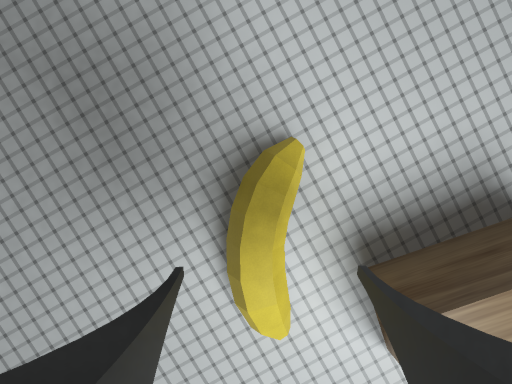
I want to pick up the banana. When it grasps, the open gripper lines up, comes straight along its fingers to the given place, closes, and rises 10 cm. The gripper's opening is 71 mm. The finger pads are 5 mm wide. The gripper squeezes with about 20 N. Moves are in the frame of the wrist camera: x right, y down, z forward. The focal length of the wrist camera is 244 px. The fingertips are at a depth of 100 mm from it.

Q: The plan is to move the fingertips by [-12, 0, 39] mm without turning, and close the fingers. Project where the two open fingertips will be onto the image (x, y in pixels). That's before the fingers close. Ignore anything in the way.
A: [182, 248] and [307, 247]

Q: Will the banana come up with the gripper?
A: Yes

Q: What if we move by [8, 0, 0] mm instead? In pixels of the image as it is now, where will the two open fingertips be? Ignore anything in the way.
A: [203, 270] and [376, 269]

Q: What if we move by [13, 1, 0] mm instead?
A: [216, 273] and [389, 272]

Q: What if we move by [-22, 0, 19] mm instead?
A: [149, 258] and [296, 257]

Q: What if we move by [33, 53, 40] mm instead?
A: [261, 341] and [385, 340]
